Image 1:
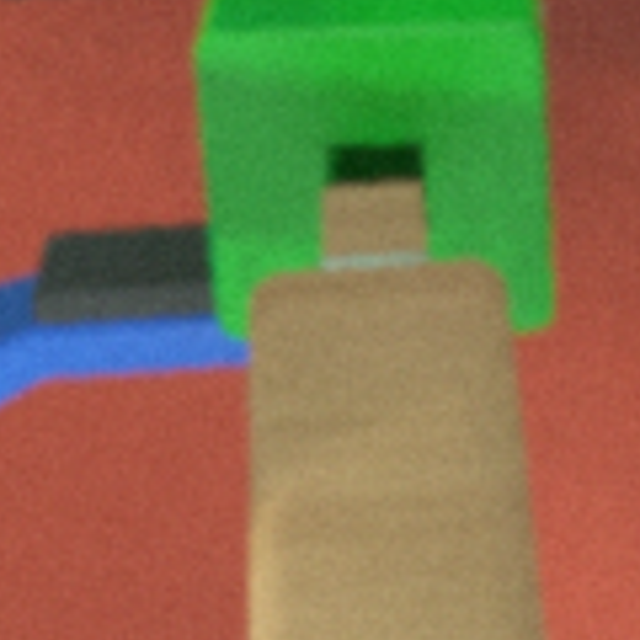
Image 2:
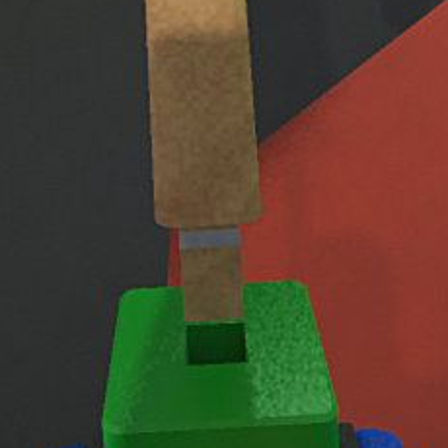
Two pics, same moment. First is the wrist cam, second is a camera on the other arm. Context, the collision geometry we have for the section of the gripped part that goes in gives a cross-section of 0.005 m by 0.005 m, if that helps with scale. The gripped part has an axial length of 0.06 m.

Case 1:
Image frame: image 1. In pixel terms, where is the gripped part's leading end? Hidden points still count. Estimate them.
[374, 227]
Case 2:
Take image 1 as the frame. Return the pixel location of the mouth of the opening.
[376, 188]
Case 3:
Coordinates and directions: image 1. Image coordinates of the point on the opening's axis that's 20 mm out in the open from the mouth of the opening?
[360, 435]
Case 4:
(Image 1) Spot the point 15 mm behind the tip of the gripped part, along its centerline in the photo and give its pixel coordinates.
[385, 413]
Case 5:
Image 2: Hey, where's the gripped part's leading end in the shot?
[213, 304]
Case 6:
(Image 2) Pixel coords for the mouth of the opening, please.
[216, 343]
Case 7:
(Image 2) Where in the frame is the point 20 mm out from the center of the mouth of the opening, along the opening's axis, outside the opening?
[204, 129]
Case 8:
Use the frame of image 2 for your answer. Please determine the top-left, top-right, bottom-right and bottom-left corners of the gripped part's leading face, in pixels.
[185, 291], [240, 287], [244, 319], [184, 323]
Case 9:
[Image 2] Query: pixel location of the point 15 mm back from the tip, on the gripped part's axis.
[203, 138]
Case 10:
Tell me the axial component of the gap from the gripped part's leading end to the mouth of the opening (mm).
4
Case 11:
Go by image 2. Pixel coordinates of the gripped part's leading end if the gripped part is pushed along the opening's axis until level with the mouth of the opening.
[215, 343]
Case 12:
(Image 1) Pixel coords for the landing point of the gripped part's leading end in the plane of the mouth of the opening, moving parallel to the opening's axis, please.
[376, 188]
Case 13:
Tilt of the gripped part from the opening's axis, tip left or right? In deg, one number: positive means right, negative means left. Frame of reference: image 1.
-4
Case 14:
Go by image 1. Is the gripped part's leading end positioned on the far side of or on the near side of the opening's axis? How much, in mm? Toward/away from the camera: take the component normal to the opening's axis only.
0 mm
